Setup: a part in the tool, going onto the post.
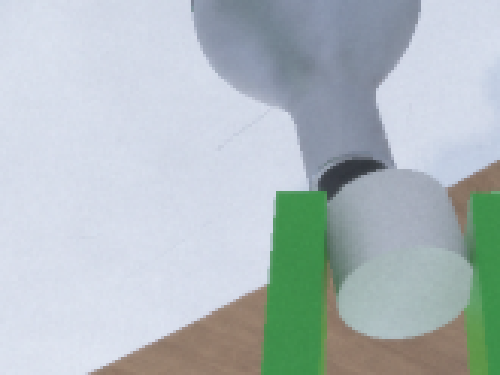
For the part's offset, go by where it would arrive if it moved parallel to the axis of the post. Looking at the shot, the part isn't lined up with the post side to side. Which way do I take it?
Left

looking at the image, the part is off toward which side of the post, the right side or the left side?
the right side

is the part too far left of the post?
no

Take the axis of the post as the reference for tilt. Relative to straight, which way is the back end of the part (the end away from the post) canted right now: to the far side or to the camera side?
Camera side

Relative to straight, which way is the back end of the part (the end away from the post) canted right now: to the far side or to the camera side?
Camera side
